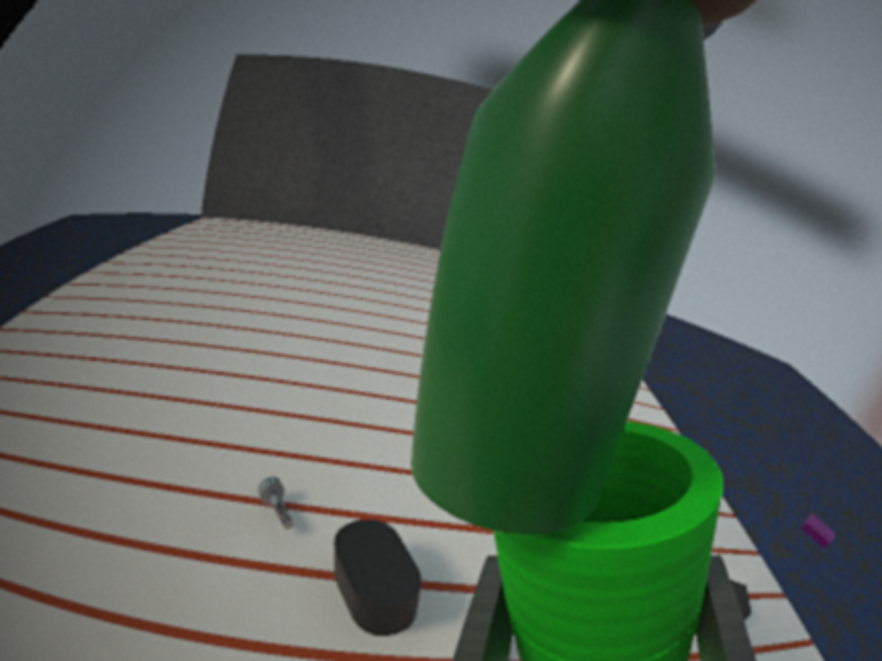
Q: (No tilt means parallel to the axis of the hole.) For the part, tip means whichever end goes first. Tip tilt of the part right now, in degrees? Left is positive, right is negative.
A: +17°
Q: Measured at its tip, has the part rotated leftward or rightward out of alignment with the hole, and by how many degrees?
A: Leftward, 17°
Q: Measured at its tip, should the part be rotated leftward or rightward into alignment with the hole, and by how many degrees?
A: Rightward, 17°
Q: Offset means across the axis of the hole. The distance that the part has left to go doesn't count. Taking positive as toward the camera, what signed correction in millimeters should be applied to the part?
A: -6.9 mm
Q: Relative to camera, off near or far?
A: Near
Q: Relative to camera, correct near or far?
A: Far
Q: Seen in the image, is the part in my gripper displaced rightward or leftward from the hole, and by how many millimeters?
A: Leftward, 13.4 mm
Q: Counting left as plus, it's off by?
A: 13.4 mm
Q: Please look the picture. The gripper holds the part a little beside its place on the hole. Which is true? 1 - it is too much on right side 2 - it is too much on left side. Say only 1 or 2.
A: 2
